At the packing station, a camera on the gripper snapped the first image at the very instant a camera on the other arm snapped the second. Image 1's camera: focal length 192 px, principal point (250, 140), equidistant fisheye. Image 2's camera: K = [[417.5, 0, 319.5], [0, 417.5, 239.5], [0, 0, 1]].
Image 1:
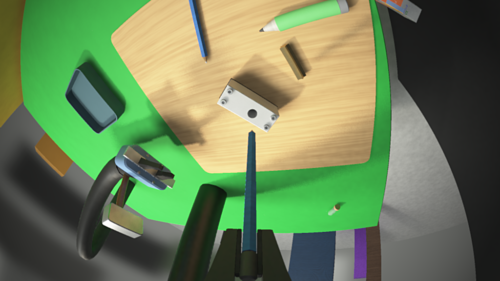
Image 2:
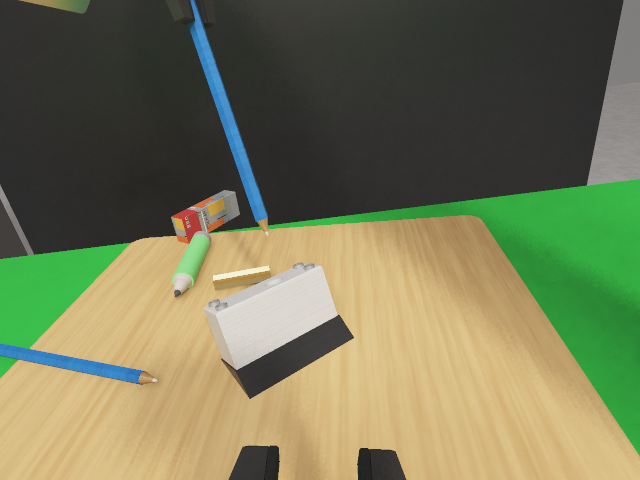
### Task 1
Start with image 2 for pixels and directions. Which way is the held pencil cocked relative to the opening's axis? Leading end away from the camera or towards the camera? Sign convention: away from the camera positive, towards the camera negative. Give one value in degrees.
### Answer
0
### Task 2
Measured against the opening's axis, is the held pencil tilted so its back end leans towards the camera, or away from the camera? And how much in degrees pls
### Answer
0 deg
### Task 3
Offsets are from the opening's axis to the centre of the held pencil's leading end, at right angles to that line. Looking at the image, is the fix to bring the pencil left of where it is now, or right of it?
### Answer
The fix is to bring it left.
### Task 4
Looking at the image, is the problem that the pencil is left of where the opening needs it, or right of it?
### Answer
It's right of it.
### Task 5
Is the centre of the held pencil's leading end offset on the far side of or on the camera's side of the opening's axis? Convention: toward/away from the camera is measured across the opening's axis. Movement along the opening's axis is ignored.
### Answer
camera's side
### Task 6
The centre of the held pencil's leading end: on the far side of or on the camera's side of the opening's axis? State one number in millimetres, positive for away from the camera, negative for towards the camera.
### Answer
-4.2
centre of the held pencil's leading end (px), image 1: (251, 130)
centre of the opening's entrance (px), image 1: (252, 113)
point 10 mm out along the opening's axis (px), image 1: (252, 117)
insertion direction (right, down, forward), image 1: [0.02, -0.49, 0.87]
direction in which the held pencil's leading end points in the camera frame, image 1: [0.02, -0.49, 0.87]
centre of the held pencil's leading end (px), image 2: (267, 235)
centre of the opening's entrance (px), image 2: (273, 282)
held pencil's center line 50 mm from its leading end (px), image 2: (238, 150)
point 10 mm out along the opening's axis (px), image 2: (268, 266)
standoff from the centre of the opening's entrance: 27.8 mm
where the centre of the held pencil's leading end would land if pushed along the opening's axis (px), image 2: (283, 280)
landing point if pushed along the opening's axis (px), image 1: (252, 119)
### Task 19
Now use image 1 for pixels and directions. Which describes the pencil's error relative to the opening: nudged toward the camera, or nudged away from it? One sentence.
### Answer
It's nudged away from the camera.
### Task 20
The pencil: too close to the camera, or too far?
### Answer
Too far
